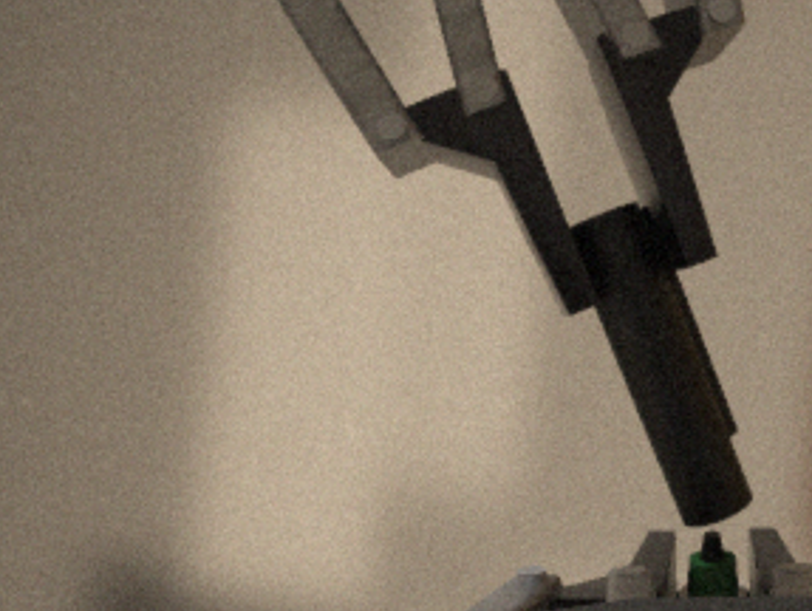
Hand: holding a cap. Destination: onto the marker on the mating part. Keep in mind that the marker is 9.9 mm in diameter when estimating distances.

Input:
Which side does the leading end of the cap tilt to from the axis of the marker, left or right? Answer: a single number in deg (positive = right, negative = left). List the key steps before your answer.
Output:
Leading end at (718, 510)
50 mm back along its center line: (614, 250)
If it were straight, that would be at (713, 230)
The difference has a component of 100.5 px left
At about 5.89 px/mm, that's 100.5 / 5.89 = 17.1 mm
Its back end leans asin(17.1 / 50) = 20° that way, so its leading end points right
=> 20
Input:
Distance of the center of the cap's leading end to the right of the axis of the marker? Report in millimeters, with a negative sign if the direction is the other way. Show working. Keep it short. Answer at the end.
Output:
Leading end at (718, 510), marker at (712, 533)
Gap along the axis ≈ 4.8 mm
Pushed straight on, it lands at (718, 534)
Its miss has a component of 6.9 px right
Scale that way ≈ 5.43 px/mm
Offset = 6.9 / 5.43 = 1.3 mm
=> 1.3
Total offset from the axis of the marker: 1.4 mm
